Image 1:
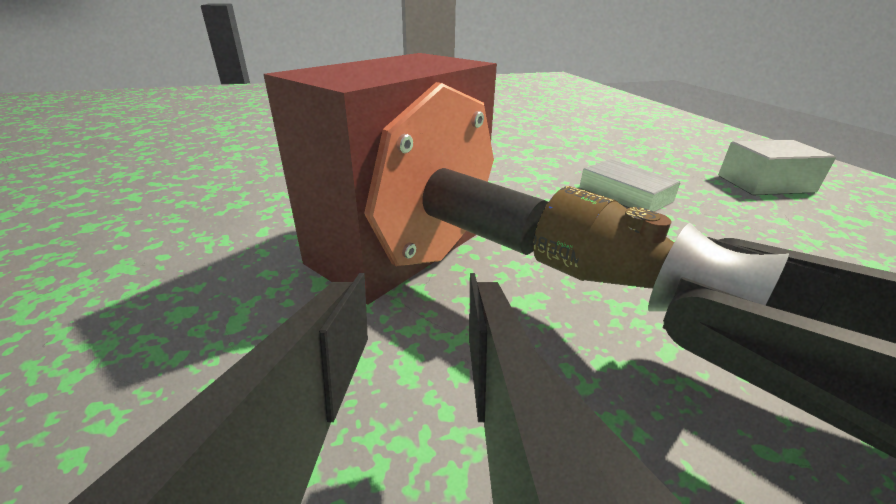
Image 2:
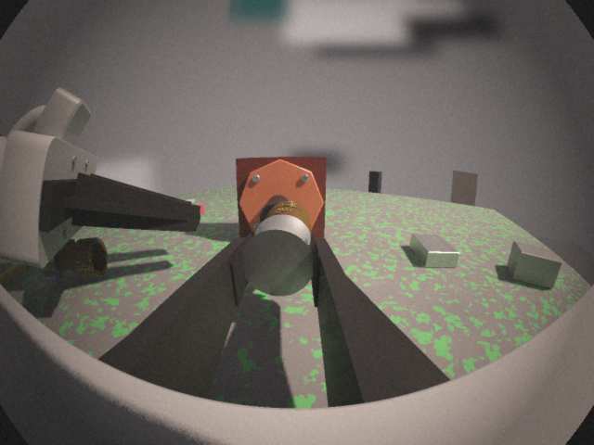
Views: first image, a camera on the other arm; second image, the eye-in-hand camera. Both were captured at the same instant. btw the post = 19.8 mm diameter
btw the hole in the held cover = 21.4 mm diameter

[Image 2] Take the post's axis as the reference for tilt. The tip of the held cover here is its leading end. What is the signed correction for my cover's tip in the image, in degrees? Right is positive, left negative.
-2.7°
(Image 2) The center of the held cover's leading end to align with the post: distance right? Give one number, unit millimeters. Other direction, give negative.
-9.7
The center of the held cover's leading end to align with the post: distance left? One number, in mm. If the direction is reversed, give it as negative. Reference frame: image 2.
9.7
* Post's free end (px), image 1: [535, 228]
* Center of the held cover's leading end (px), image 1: [555, 224]
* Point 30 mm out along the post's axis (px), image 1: [623, 259]
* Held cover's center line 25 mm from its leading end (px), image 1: [623, 250]
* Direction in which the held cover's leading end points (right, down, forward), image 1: [-0.74, -0.37, 0.56]
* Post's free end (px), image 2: [274, 218]
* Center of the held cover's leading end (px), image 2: [288, 222]
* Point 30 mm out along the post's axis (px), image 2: [269, 232]
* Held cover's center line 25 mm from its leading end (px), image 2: [285, 234]
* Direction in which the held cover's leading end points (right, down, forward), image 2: [0.03, -0.26, 0.96]
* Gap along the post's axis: 2.7 mm
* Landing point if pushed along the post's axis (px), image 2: [288, 221]
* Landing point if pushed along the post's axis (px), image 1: [548, 222]
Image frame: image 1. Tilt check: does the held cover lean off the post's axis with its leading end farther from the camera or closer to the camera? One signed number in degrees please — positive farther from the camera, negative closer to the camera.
2.5
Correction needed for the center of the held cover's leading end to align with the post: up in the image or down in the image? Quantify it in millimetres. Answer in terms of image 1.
3.3 mm down
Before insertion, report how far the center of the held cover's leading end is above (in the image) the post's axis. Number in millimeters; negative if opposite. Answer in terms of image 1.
3.3
